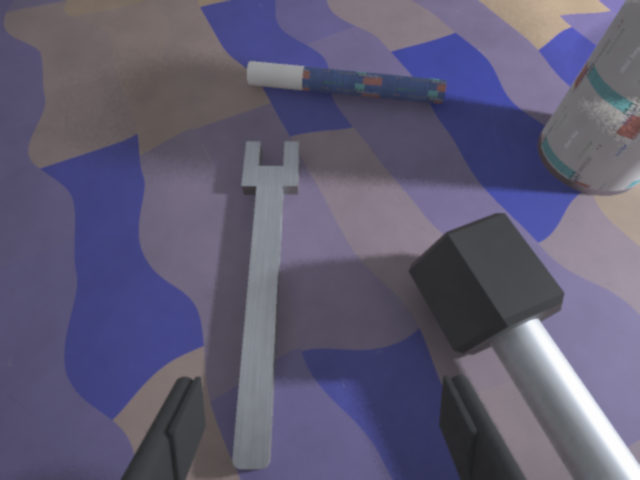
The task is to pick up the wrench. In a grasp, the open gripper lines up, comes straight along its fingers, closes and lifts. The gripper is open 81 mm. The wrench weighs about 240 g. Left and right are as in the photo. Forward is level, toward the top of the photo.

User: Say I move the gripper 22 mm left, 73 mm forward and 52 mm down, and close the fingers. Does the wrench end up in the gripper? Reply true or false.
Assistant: true

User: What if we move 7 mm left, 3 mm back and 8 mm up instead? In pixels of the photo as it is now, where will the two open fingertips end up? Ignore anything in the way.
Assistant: [174, 408] and [425, 407]

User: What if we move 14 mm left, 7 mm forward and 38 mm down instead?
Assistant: [195, 398] and [383, 397]

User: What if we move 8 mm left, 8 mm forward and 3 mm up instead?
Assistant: [182, 376] and [417, 375]

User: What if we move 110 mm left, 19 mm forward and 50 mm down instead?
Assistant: [1, 376] and [173, 375]

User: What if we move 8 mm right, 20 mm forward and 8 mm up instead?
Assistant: [229, 337] and [462, 336]
